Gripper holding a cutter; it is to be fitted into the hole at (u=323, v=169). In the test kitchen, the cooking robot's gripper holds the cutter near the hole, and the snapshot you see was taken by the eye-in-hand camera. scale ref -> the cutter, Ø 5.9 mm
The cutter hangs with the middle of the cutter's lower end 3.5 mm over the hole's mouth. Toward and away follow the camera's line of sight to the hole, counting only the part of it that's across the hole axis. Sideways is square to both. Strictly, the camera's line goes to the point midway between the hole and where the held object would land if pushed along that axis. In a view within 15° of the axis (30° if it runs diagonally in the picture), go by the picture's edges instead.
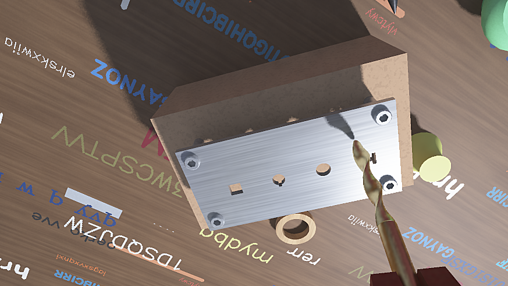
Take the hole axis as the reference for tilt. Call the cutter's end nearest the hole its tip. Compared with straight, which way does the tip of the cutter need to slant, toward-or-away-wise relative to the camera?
Away from the camera
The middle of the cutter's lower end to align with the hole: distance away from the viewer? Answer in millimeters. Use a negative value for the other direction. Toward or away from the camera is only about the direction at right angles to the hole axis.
+7.1
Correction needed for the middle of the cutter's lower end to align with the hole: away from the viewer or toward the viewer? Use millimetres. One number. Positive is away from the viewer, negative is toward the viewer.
+7.1
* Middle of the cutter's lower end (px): (357, 144)
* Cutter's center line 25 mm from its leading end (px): (376, 196)
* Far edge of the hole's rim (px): (326, 175)
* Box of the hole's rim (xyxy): [315, 163, 331, 175]
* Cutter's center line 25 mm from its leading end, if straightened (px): (378, 180)
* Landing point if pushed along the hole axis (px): (355, 140)
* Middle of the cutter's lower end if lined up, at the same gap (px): (324, 174)
